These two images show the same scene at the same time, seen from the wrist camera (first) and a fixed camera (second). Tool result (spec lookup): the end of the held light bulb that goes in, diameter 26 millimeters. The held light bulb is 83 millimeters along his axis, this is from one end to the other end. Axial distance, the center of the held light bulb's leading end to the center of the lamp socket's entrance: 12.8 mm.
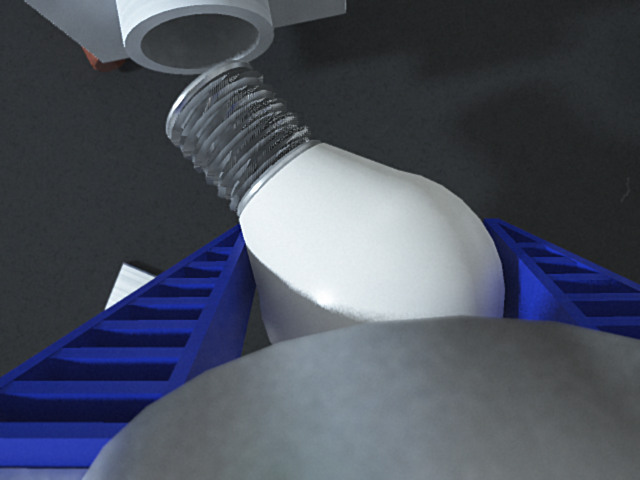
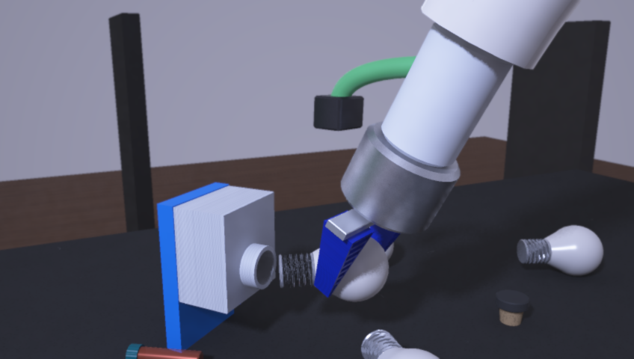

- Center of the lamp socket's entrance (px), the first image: x=201, y=44
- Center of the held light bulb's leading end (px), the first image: x=208, y=100
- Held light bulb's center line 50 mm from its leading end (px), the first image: x=355, y=263
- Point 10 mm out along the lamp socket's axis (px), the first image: x=209, y=87
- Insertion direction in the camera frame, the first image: [-0.18, -0.98, 0.02]
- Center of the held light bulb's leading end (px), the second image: x=279, y=271
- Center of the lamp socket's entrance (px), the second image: x=265, y=267
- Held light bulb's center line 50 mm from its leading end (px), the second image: x=344, y=267
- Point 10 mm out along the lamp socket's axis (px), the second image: x=276, y=269
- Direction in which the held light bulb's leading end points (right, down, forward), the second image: [-1.00, 0.05, -0.09]
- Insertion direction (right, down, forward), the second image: [-0.90, -0.10, 0.43]
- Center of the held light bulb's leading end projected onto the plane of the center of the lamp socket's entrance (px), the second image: x=265, y=268
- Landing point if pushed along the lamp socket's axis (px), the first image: x=198, y=46
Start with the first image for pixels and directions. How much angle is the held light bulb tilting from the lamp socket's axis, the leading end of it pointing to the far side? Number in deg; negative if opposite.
9
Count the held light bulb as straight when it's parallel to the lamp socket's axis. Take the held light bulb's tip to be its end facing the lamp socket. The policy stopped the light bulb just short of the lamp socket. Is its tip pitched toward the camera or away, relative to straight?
Its tip is pitched away from the camera.
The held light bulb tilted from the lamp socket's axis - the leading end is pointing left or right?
Left
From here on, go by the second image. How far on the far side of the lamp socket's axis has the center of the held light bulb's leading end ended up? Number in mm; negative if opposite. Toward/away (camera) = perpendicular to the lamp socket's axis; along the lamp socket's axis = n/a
-0.6
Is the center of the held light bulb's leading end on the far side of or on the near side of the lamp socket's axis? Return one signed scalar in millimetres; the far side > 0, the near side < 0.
-0.6
